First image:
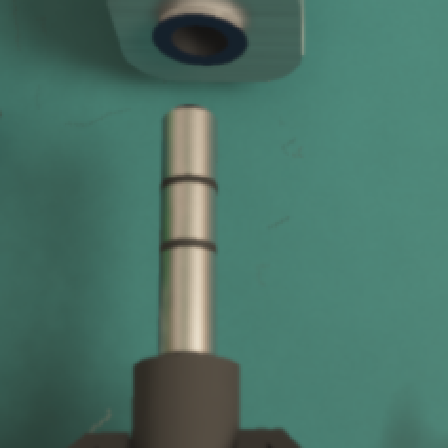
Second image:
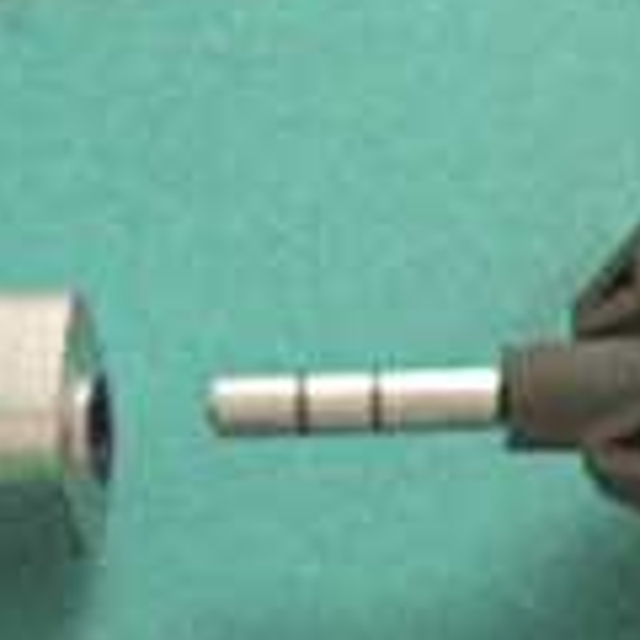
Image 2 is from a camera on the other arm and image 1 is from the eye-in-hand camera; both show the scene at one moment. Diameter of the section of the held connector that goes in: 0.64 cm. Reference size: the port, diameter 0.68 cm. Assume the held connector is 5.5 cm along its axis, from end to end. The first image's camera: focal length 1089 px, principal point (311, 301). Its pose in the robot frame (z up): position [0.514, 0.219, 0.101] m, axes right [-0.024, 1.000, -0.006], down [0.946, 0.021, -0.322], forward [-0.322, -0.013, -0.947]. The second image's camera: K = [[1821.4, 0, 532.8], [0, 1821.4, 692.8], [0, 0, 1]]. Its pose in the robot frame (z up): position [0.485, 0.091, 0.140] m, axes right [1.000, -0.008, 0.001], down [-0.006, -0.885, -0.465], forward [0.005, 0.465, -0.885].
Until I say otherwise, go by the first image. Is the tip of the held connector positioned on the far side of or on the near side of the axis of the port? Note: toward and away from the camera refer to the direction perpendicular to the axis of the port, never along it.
near side

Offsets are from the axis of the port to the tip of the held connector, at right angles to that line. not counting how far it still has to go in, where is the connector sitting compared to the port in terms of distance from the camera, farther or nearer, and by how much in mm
nearer, 3.4 mm

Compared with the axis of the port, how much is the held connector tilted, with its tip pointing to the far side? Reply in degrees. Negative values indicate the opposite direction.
-1

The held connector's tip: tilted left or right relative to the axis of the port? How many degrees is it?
3° left

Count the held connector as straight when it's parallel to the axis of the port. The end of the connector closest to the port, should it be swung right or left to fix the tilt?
It should be swung right.

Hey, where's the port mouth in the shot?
(199, 40)

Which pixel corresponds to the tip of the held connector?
(190, 113)

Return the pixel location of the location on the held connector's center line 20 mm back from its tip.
(188, 278)

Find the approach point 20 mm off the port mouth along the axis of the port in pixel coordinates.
(190, 191)

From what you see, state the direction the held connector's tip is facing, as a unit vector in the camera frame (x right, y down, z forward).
[-0.02, -0.95, 0.31]

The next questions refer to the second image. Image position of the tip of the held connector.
(210, 409)

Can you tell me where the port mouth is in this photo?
(100, 429)

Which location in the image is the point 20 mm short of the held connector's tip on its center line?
(406, 402)

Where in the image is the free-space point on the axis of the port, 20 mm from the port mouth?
(293, 428)

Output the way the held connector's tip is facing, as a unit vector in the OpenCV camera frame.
[-1.00, 0.04, -0.04]

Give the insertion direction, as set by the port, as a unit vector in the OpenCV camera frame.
[-1.00, 0.01, 0.00]

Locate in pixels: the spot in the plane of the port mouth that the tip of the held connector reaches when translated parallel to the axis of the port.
(93, 410)

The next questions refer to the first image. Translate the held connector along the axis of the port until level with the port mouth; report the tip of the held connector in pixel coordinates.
(196, 24)

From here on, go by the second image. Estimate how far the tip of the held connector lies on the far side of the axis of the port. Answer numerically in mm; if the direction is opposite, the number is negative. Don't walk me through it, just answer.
-2.8

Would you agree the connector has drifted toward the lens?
Yes

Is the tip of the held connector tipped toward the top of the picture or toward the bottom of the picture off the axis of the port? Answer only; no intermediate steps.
down

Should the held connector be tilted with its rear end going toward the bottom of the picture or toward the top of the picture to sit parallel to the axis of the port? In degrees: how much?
2° down
